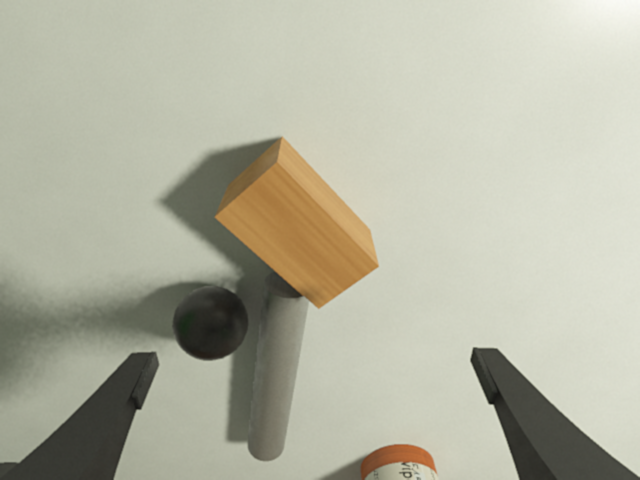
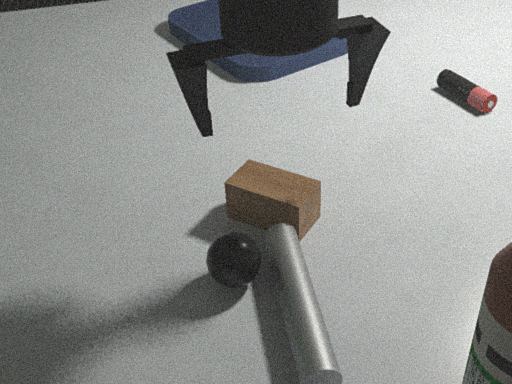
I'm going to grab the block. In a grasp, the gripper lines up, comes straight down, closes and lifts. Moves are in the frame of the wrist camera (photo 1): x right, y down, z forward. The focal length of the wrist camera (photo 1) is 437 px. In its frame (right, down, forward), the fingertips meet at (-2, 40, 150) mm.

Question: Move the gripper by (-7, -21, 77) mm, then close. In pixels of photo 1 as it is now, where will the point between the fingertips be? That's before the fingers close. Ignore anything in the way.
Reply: (302, 275)

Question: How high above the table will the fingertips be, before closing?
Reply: 22 mm

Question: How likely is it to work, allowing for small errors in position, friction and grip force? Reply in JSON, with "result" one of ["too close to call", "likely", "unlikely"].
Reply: {"result": "unlikely"}

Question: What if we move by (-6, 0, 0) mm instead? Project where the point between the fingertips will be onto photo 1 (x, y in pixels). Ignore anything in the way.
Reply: (298, 355)

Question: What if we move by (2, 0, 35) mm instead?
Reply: (321, 333)

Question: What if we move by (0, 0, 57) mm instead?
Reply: (316, 323)

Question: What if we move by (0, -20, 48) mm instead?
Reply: (316, 282)

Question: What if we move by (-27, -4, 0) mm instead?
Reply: (235, 343)

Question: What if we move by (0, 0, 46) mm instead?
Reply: (316, 328)

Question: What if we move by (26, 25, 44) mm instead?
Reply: (374, 386)
